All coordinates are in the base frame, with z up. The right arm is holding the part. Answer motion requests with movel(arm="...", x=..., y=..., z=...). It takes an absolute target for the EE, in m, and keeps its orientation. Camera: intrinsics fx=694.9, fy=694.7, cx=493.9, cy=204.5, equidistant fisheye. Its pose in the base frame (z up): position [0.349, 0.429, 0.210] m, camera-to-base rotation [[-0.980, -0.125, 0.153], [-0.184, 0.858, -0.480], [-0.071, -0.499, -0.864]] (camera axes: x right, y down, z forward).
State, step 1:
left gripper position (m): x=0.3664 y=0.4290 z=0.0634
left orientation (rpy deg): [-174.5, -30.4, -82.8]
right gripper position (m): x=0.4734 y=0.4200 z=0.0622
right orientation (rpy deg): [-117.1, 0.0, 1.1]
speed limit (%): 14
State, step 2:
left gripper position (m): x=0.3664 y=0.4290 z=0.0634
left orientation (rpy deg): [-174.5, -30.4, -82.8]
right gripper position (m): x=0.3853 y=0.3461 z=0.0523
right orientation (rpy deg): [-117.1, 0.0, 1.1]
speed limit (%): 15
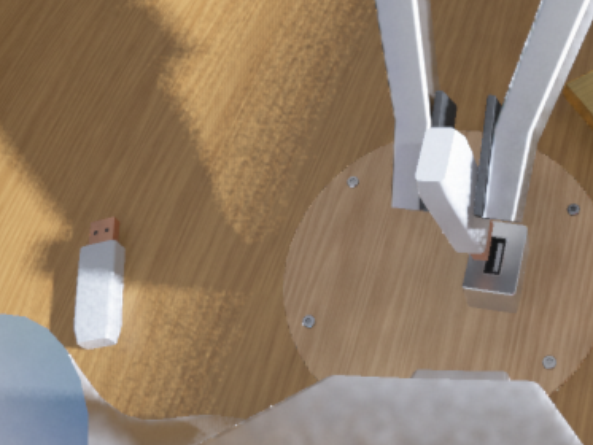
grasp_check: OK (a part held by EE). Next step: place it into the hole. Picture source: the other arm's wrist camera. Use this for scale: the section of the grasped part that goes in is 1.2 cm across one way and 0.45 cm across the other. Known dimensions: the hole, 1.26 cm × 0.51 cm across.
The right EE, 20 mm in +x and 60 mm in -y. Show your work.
Now at x=0.3853 y=0.3461 z=0.0523
Move by x=0.0200 y=-0.0600 z=0.0000
x: 0.3853 + 0.0200 = 0.4053
y: 0.3461 - 0.0600 = 0.2861
z: 0.0523 + 0.0000 = 0.0523
Final answer: movel(arm="right", x=0.4053, y=0.2861, z=0.0523)
